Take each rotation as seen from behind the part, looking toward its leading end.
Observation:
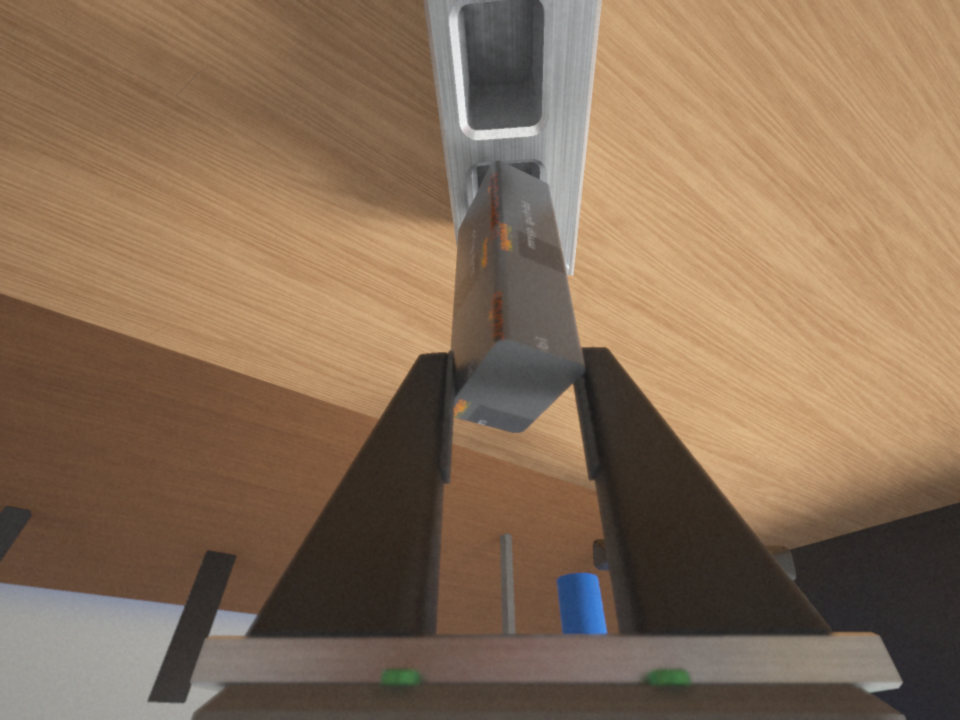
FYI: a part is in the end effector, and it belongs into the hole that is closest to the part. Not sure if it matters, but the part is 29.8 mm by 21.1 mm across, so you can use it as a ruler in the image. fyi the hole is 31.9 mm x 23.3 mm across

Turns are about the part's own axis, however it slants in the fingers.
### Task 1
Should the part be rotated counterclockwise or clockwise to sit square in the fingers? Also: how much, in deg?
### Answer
Counterclockwise, 29°
